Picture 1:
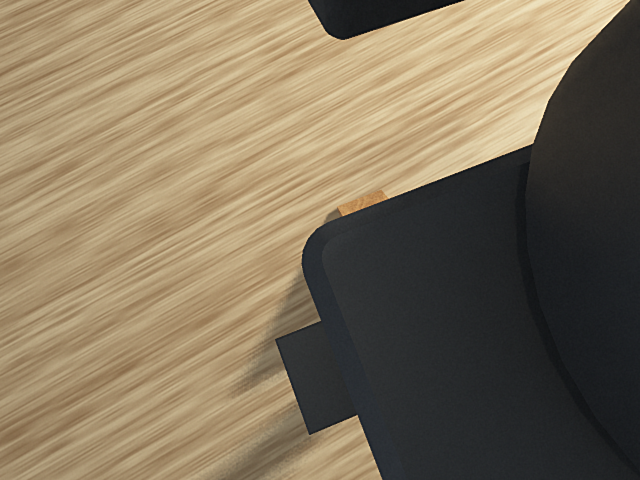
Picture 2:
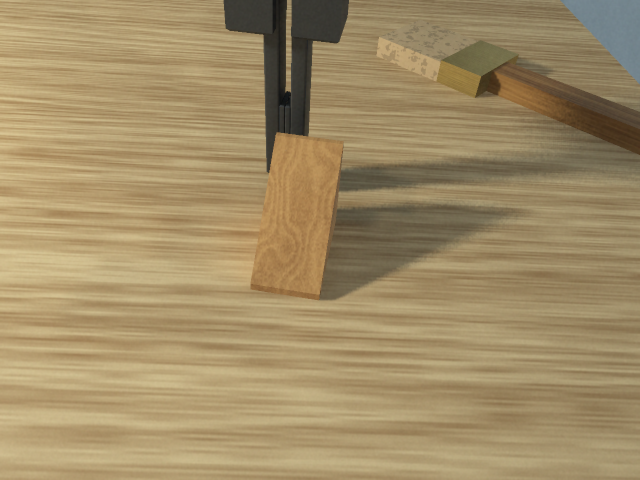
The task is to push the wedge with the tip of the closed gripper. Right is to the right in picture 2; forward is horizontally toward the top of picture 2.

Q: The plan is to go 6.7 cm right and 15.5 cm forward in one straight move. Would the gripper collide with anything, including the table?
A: Yes
